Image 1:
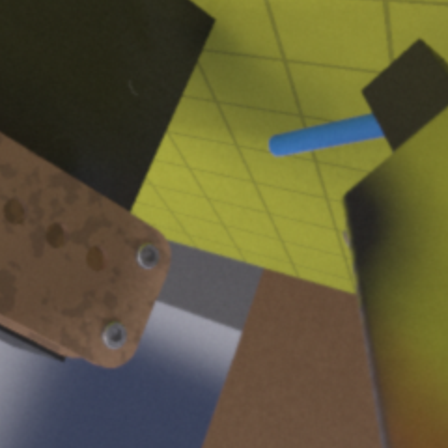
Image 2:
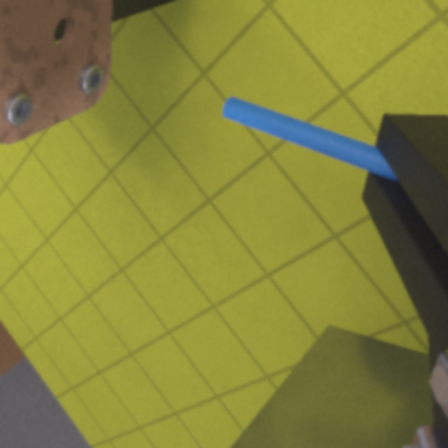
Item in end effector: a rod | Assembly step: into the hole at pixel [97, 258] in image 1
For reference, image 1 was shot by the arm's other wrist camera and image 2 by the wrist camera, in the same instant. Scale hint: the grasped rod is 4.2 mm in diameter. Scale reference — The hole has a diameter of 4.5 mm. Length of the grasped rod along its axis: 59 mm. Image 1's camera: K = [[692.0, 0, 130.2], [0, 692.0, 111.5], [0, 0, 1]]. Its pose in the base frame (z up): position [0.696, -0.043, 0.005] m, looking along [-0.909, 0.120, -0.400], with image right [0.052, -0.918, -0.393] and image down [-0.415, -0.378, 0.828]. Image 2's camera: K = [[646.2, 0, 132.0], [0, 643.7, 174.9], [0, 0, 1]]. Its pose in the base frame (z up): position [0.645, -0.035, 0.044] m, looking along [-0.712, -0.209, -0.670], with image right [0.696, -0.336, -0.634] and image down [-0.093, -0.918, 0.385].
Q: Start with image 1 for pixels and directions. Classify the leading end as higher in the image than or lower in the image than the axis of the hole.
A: higher

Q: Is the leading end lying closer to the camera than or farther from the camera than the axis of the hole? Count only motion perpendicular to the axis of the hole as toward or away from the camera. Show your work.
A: Image 1: leading end at [276, 145], hole at [97, 258]
Image 2: leading end at [228, 107], hole at [65, 32]
Let g be the gap along the axis, d the offset away from image 1's camera, and s the offset downward in image 1
s ≈ -15.8 mm
In image 1 it looks 35.0 mm out along the axis: 0.44 g + 0.89 d + 0.13 s = 35.0
In image 2 it looks 33.4 mm out along the axis: 0.74 g + 0.59 d - 0.32 s = 33.4
Solving: g = 8.4 mm, d = 37.5 mm
So: farther

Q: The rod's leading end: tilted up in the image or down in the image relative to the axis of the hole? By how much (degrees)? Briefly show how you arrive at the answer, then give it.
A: Leading end at [276, 145]
20 mm back along its center line: [355, 129]
If it were straight, that would be at [354, 128]
The difference has a component of 1.0 px down in the image
At about 5.88 px/mm, that's 1.0 / 5.88 = 0.2 mm
Its tail end leans asin(0.2 / 20) = 1° that way, so its leading end points up in the image
So: 1° up
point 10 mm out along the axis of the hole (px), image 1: [124, 257]
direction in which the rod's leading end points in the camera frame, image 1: [-0.49, 0.18, 0.85]
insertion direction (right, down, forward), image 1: [-0.48, 0.19, 0.86]
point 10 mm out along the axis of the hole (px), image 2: [118, 49]
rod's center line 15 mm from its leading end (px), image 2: [300, 132]
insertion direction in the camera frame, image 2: [-0.77, -0.35, 0.53]
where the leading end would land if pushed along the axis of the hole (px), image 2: [191, 94]
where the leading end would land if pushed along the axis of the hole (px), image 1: [249, 151]
